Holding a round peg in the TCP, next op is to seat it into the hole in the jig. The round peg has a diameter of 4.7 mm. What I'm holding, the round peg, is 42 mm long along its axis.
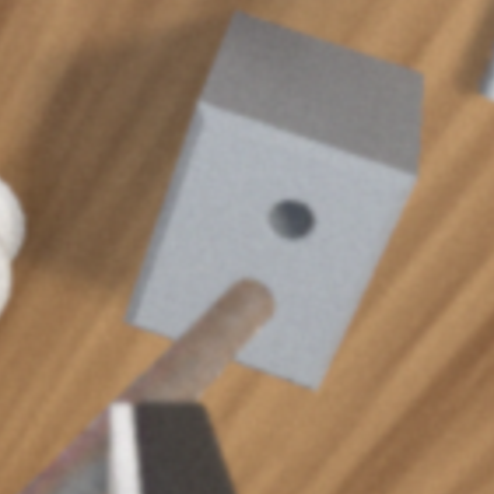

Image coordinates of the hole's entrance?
(290, 221)
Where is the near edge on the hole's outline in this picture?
(294, 202)
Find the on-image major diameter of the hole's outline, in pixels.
45 px
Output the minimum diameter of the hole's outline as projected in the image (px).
39 px
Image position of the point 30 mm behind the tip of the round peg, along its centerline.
(90, 467)
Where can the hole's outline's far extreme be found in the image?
(285, 240)
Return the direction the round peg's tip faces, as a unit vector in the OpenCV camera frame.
[0.51, -0.42, 0.75]
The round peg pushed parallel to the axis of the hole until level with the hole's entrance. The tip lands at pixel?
(287, 153)
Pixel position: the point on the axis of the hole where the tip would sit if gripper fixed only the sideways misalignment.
(255, 378)
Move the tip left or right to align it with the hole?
Right
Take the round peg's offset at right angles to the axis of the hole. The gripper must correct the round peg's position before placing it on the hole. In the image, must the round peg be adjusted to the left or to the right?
To the right
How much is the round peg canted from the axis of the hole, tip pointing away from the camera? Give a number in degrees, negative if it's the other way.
+2
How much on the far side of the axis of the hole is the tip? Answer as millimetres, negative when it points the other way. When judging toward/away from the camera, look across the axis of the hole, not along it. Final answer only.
-8.2
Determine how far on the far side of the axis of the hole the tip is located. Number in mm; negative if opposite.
-8.2
